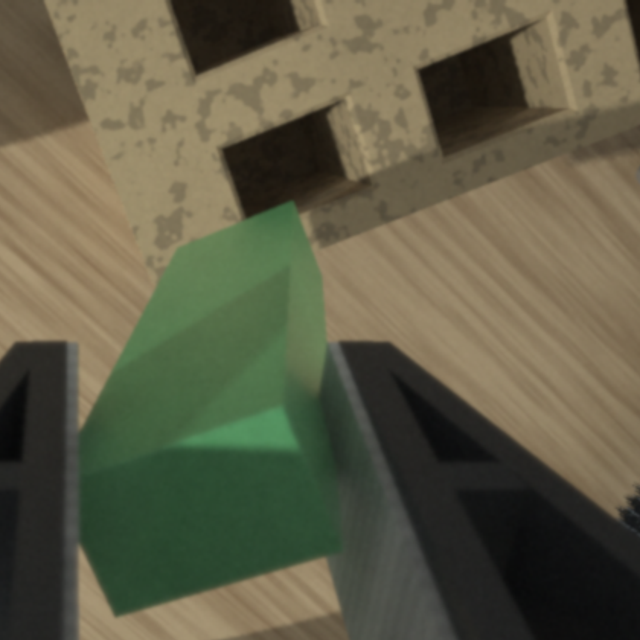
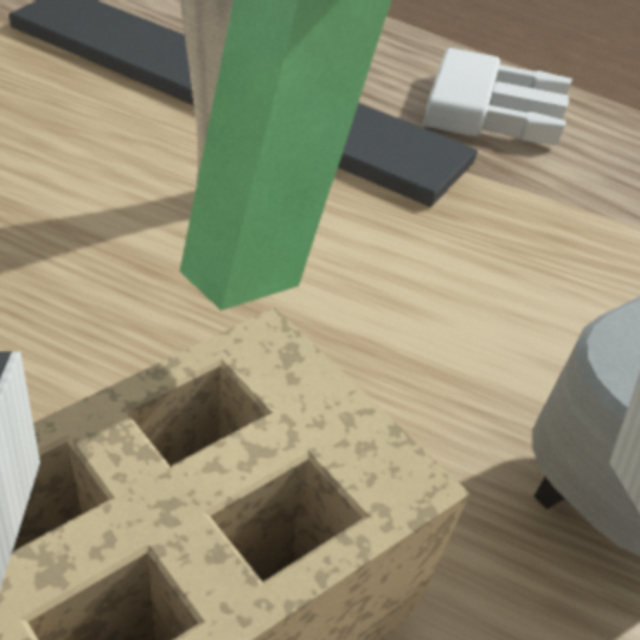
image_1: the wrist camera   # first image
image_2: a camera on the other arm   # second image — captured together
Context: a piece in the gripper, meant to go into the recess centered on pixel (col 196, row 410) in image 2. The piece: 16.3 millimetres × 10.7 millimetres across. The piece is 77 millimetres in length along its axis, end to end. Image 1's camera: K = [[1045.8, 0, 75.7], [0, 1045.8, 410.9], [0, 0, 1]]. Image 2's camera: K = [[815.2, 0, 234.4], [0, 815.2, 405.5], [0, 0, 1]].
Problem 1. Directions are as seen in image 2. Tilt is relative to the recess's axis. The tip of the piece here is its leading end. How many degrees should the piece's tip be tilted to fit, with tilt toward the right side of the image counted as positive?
10°
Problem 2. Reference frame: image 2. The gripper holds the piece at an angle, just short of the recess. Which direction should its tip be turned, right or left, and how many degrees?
Right, 10 degrees
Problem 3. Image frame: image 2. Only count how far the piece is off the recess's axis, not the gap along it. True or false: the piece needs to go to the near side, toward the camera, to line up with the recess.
True
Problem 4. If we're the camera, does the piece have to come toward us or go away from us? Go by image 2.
toward us
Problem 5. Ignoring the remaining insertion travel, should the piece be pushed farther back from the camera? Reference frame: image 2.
No.
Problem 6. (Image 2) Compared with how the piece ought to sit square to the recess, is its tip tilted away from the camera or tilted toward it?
Toward it
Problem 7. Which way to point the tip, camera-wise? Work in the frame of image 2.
Away from the camera.
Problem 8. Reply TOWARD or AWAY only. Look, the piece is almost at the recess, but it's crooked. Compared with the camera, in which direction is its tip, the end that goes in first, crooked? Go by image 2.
TOWARD
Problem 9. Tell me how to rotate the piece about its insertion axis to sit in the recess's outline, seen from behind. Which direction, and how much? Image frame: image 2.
Clockwise, 2 degrees
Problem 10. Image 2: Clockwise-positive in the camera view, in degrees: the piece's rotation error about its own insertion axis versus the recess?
-2°
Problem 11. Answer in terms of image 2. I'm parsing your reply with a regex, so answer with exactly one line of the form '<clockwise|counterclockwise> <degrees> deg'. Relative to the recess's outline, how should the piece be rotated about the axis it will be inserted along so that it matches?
clockwise 2 deg
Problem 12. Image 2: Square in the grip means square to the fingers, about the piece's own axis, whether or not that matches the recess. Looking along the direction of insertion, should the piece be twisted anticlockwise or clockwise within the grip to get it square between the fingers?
clockwise
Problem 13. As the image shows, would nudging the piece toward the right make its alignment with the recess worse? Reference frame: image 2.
Yes
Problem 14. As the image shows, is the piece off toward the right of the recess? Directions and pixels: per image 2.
Yes
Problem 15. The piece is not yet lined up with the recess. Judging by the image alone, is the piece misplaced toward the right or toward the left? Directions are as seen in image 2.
Toward the right
